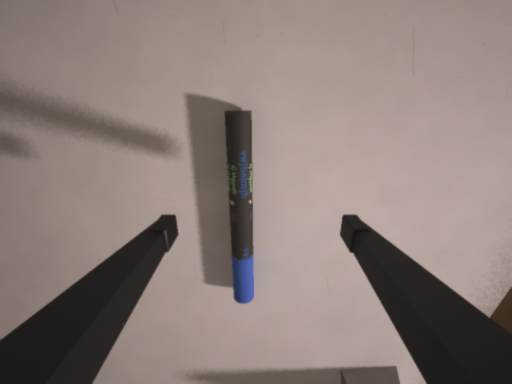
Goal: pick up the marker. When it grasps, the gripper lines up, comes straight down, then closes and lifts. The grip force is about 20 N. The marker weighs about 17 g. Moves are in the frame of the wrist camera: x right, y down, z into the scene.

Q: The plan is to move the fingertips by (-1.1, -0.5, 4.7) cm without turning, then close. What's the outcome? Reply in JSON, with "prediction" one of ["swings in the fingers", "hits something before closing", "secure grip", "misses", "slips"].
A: {"prediction": "secure grip"}

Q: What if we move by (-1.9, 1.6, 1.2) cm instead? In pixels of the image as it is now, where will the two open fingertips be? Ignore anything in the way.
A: (149, 250) and (297, 251)

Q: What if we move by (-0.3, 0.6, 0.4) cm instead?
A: (174, 235) and (333, 236)

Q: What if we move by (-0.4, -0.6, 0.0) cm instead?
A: (170, 213) and (333, 213)

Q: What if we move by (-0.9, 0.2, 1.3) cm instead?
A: (168, 226) and (315, 226)
